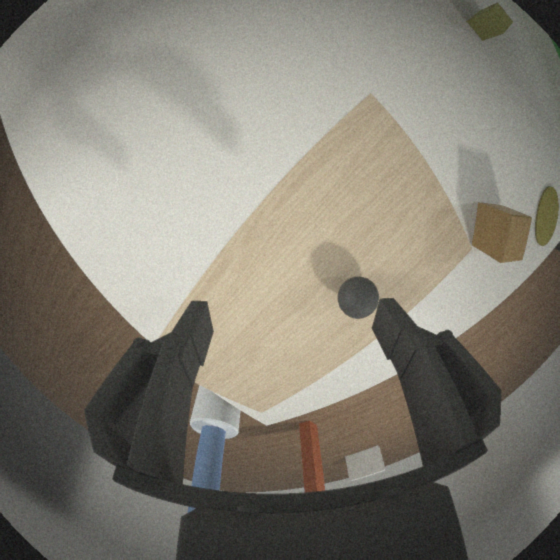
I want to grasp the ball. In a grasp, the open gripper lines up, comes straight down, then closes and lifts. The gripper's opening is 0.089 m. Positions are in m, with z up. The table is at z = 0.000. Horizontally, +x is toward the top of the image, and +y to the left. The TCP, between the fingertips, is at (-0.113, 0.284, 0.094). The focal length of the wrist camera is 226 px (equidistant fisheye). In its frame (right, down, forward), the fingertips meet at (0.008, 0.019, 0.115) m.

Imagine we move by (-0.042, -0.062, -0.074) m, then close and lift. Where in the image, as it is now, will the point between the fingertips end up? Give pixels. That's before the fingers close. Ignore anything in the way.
(353, 302)

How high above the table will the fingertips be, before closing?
0.021 m

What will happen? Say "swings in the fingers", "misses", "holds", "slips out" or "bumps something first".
holds

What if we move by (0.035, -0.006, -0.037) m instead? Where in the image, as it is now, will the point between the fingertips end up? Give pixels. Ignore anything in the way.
(303, 229)

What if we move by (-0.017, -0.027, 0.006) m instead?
(343, 345)

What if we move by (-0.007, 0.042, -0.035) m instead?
(228, 292)

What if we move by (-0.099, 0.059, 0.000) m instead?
(217, 408)
